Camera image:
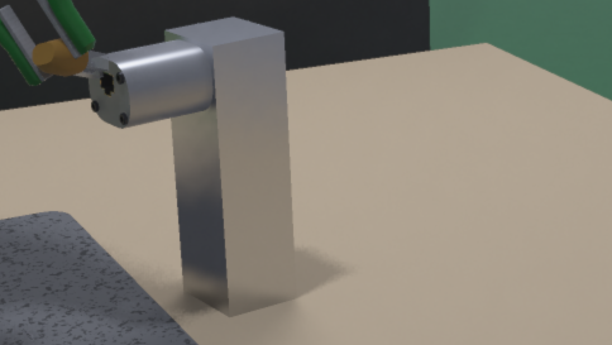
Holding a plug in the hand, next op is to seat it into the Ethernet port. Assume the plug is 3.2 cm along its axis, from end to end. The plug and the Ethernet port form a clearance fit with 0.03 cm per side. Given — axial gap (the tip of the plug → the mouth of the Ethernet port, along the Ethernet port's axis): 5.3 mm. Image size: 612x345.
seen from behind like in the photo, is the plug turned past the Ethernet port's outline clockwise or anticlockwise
anticlockwise
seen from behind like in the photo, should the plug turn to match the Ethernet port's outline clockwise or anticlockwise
clockwise
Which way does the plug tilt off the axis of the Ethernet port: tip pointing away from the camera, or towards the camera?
Away
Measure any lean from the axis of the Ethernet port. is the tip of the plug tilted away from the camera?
yes
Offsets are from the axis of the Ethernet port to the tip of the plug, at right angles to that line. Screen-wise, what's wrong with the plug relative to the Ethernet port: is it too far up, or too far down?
It's too far up on the screen.
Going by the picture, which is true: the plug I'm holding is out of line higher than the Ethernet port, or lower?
higher
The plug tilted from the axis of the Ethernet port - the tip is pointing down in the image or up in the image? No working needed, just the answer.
Down
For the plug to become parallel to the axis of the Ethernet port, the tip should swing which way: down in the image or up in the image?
Up
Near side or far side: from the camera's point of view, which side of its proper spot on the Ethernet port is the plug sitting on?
Near side
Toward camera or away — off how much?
6.9 mm toward the camera.
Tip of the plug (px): (98, 64)
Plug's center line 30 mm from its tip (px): (47, 54)
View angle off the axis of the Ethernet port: 65 deg
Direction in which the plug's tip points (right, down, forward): [0.65, 0.04, 0.76]
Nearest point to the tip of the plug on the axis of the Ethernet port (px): (95, 84)
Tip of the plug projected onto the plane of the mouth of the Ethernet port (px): (110, 62)
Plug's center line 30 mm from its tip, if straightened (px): (32, 78)
